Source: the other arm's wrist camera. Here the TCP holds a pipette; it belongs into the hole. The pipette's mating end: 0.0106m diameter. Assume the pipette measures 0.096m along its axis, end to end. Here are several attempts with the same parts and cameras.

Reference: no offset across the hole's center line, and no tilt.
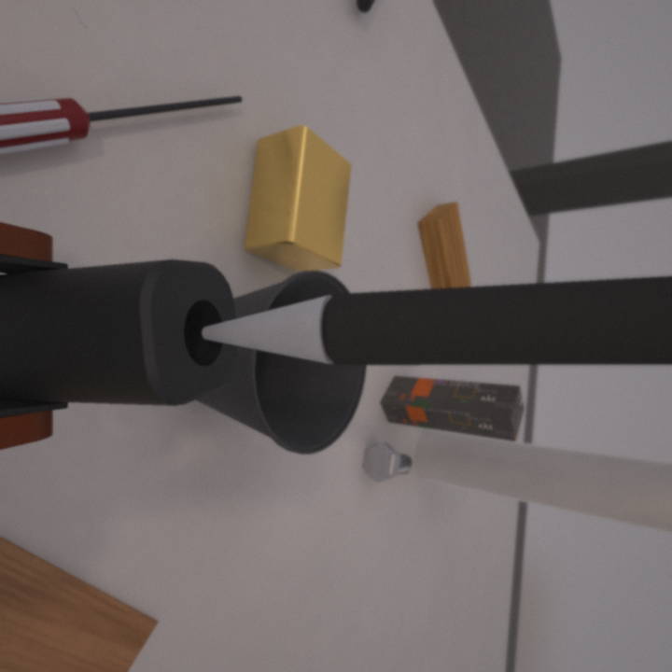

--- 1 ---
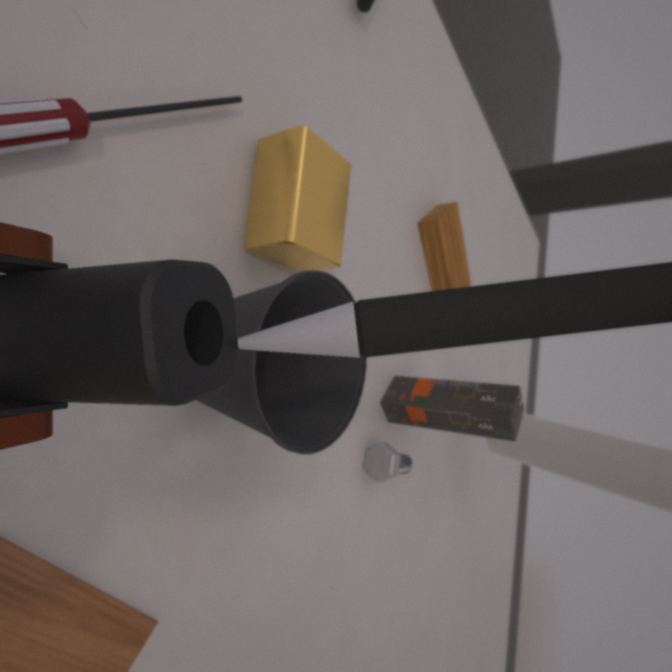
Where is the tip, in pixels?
[239, 343]

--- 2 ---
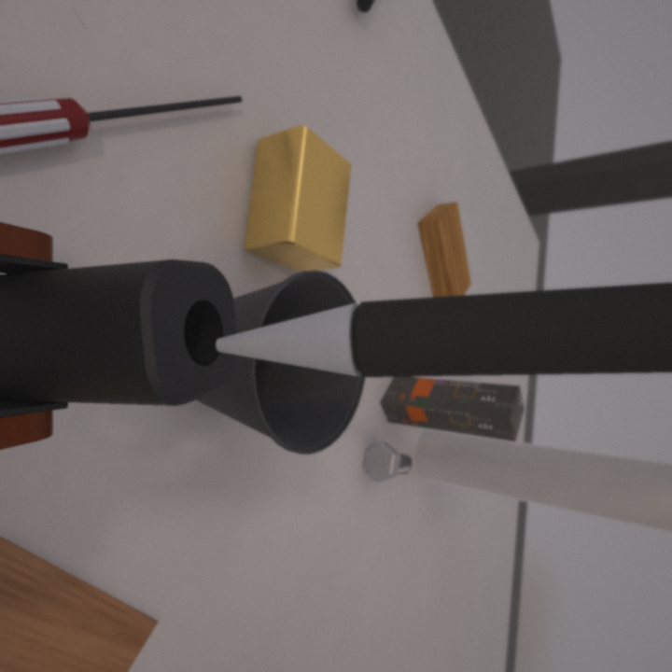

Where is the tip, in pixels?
[219, 345]

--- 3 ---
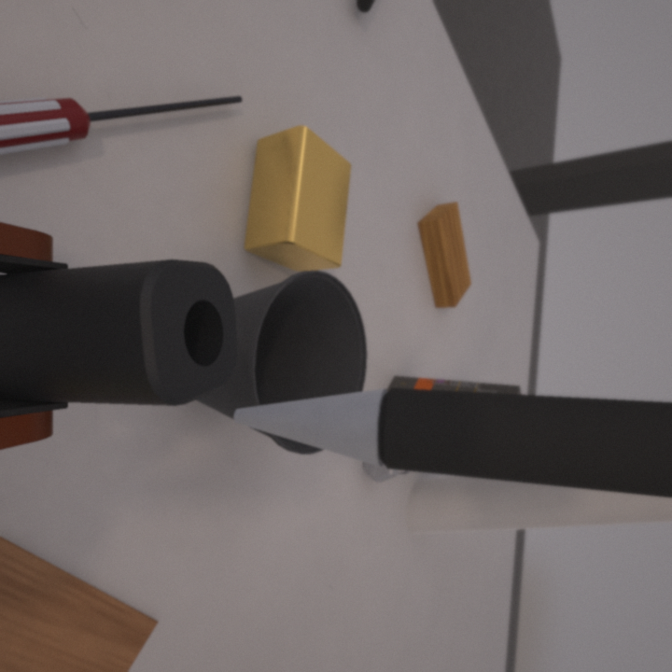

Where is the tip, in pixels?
[237, 415]

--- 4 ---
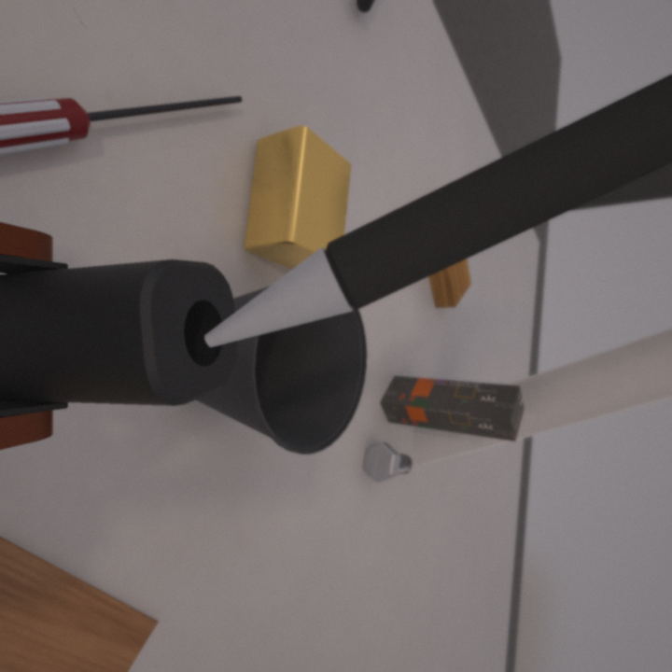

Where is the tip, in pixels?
[208, 340]

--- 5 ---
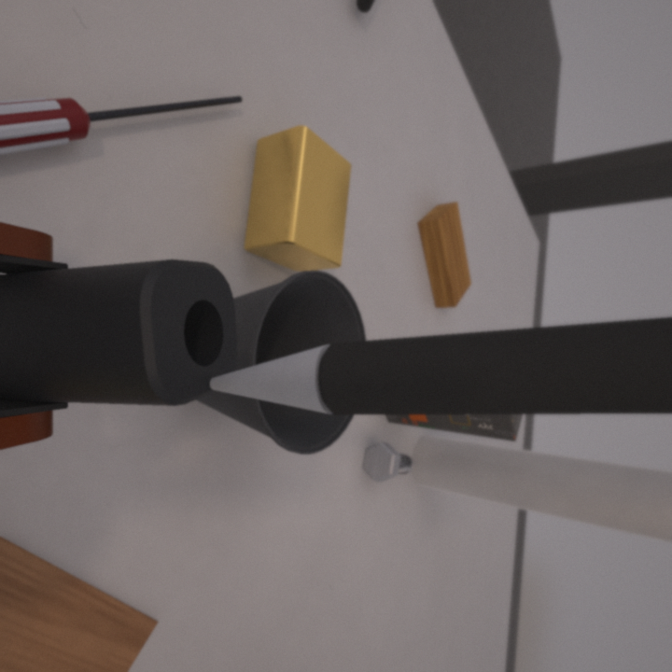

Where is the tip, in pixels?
[214, 383]

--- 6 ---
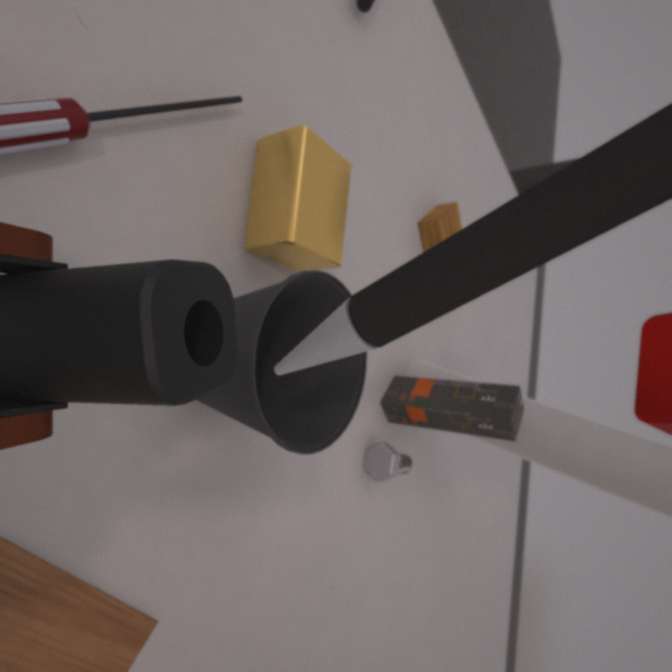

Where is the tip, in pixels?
[277, 370]

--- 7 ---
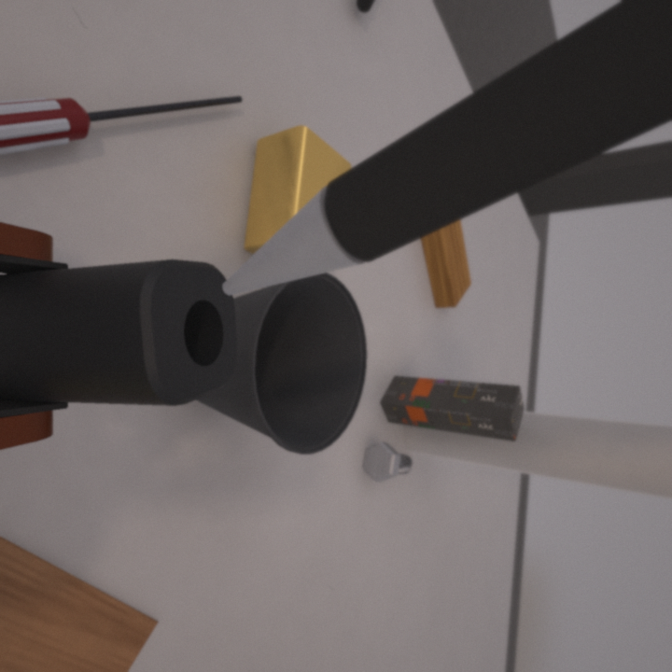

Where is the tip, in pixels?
[227, 288]
